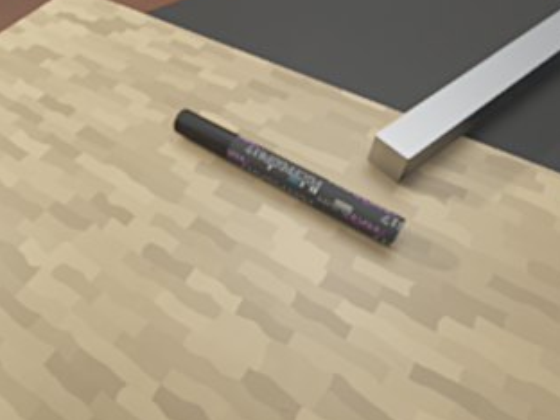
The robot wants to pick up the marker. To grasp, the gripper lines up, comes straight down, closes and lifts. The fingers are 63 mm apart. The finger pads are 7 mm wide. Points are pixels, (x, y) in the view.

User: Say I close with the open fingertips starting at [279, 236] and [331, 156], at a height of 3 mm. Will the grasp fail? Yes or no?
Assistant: No
